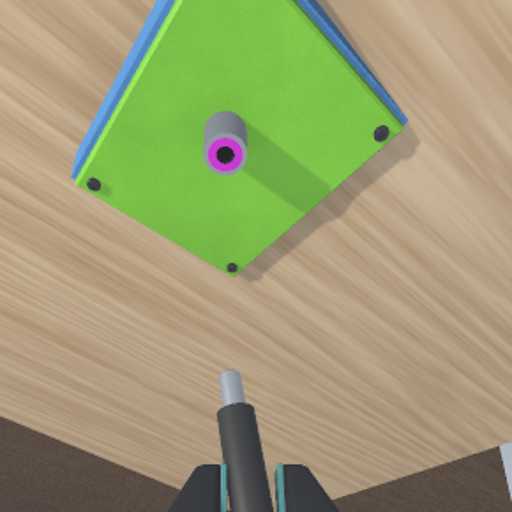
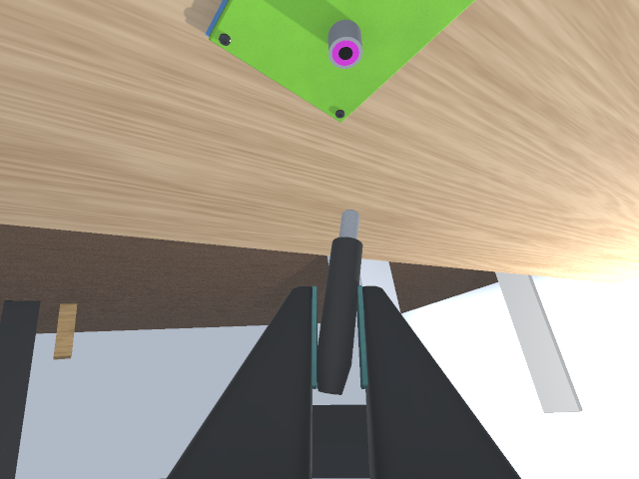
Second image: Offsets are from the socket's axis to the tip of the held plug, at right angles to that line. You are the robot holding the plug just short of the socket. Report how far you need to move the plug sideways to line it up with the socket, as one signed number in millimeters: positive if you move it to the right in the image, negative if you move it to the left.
+1.0 mm

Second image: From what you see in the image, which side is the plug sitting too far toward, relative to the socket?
The left

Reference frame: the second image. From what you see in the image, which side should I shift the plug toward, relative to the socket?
The right

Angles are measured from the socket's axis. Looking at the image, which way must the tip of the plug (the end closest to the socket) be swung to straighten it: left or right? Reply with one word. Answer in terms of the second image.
left

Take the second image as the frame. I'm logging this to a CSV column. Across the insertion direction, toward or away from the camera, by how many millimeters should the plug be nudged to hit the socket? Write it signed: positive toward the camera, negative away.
-3.0
